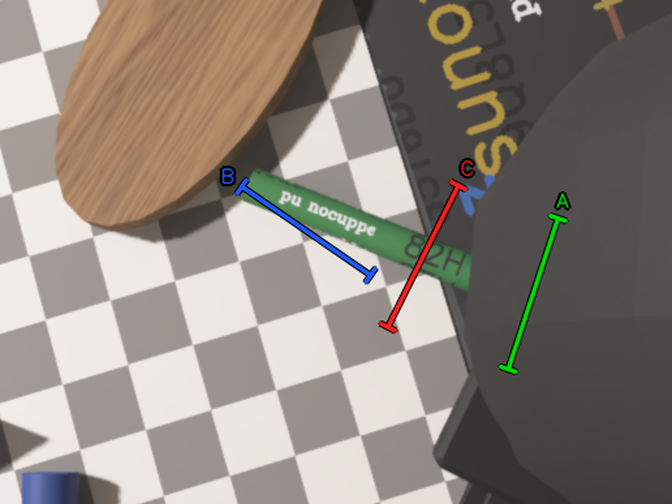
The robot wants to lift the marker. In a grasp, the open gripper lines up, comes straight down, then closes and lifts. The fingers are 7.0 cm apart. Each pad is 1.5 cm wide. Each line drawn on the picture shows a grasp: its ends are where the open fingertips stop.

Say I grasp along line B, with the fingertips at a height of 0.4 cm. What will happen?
It slips out as the fingers close.
